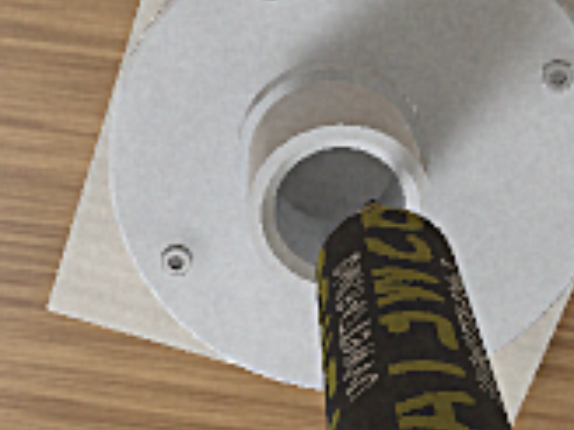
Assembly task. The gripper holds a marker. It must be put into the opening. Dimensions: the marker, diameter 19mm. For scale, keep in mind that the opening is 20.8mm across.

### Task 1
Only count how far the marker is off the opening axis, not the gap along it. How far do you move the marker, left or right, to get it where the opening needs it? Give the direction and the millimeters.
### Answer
5 mm left
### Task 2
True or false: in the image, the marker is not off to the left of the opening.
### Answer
True
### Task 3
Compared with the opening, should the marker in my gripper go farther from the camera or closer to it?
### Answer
It should go farther from the camera.
